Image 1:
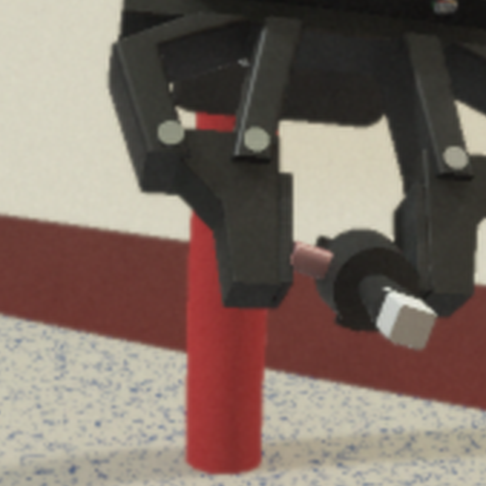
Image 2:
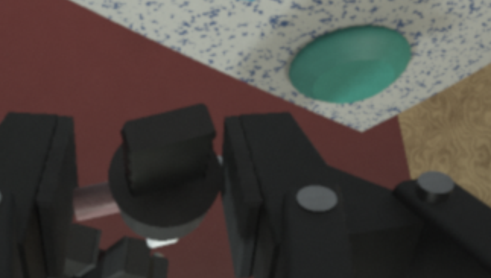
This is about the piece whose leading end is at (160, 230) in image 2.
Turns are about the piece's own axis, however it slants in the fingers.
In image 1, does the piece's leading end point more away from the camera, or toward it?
toward
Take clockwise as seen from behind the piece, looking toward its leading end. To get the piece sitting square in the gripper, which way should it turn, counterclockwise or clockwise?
clockwise
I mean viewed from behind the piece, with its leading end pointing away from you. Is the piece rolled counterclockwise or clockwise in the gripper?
counterclockwise
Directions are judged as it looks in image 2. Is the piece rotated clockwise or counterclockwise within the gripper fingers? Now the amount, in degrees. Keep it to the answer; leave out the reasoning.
15.0° counterclockwise
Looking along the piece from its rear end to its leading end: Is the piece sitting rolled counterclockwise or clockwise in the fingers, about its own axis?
counterclockwise
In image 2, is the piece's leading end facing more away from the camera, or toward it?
away
